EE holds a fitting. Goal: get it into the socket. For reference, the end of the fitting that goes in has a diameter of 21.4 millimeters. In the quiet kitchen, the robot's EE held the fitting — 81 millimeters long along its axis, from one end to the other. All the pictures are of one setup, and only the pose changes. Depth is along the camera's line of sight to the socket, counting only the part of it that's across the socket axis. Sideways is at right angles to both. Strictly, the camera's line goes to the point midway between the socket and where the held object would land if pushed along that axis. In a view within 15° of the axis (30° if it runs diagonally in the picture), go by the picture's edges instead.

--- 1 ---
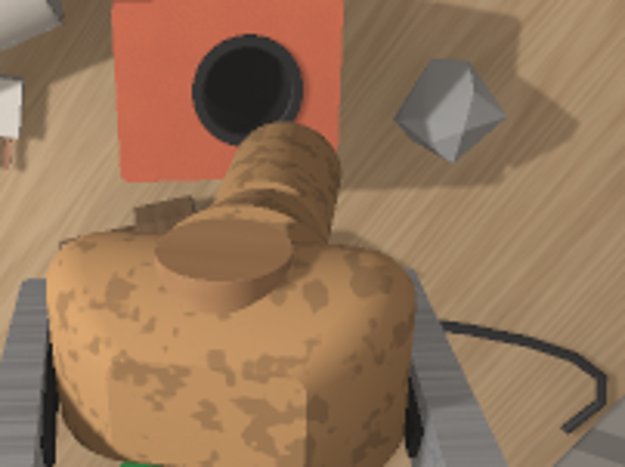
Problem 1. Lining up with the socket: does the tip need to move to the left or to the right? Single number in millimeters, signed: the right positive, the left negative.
-2
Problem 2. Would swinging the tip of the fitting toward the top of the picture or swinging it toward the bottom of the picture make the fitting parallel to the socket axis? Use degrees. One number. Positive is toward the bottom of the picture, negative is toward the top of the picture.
7
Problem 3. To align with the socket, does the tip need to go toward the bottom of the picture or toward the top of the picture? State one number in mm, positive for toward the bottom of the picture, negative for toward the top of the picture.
-3
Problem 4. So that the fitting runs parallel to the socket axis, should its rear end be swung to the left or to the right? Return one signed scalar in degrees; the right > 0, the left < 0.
14
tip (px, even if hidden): (287, 171)

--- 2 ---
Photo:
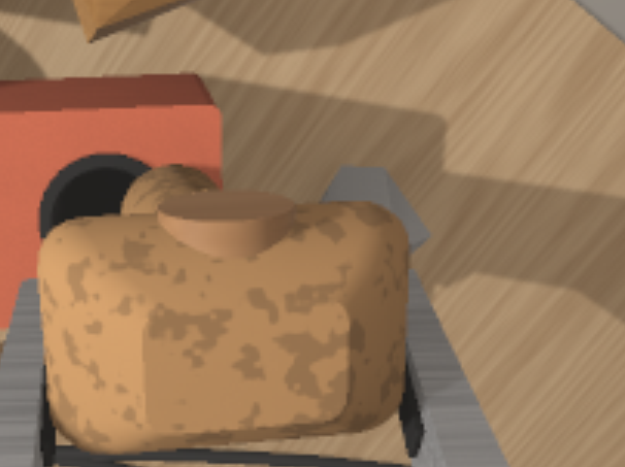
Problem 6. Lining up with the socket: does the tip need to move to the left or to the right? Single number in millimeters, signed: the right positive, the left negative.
-13
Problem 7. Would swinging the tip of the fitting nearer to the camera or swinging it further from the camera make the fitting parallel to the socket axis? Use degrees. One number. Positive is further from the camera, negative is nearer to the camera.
-3
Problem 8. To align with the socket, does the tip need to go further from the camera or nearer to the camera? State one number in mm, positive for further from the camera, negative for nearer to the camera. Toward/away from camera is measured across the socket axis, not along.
0
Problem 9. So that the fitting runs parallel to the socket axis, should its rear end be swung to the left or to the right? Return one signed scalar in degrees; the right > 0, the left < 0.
-3
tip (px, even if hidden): (173, 216)

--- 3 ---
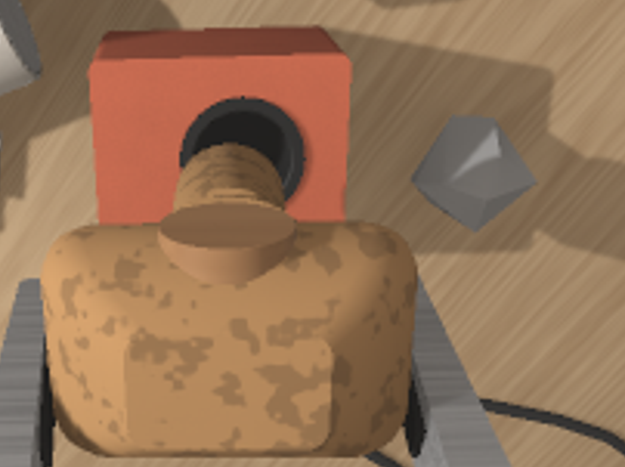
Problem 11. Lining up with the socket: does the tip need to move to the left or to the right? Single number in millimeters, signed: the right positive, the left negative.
4
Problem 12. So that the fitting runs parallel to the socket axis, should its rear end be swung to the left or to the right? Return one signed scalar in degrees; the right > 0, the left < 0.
3
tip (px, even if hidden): (229, 195)

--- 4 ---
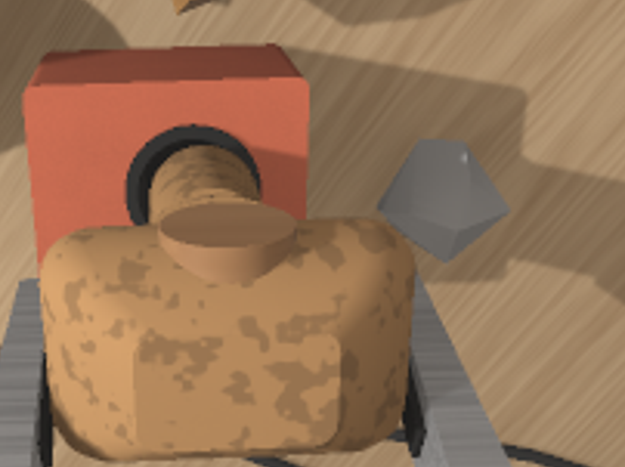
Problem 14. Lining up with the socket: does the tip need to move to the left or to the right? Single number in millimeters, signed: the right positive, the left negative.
-2
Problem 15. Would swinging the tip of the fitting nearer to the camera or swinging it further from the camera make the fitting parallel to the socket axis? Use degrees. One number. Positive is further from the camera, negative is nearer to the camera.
0
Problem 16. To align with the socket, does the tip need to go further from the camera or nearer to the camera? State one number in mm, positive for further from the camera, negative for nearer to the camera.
0
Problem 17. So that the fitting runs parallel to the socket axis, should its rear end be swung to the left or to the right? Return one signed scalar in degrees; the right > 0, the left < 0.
0
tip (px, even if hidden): (203, 196)

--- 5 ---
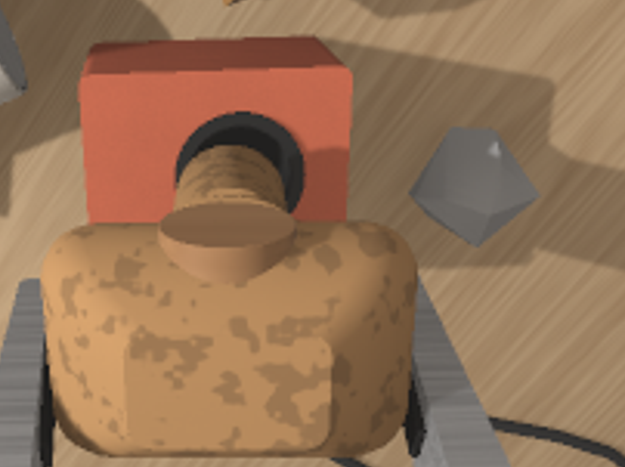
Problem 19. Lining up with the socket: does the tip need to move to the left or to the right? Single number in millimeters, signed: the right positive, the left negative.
3
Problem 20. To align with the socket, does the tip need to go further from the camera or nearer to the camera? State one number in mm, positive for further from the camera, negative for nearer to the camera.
1
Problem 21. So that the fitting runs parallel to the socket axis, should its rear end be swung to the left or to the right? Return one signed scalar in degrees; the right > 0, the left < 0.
5
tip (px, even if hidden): (230, 195)

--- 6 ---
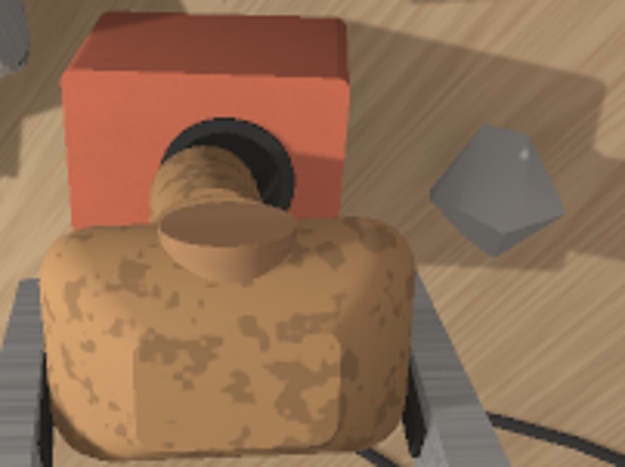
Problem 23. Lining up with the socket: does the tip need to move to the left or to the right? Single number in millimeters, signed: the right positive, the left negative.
4
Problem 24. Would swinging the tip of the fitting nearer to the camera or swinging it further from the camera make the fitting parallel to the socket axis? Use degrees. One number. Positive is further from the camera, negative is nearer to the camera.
-10
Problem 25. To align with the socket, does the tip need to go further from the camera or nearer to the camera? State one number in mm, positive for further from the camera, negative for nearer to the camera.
-1
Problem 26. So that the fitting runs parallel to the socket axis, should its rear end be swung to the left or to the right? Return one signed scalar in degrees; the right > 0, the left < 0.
-7
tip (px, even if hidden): (203, 197)

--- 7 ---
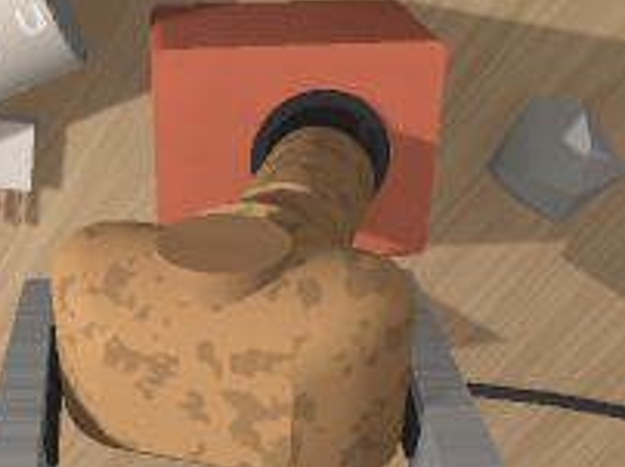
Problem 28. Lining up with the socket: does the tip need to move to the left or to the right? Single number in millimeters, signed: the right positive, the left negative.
1
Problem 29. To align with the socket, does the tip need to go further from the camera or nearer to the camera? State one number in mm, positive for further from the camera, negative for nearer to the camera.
-1
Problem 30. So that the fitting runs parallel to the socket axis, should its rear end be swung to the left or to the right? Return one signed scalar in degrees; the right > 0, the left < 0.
19
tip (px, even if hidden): (320, 177)
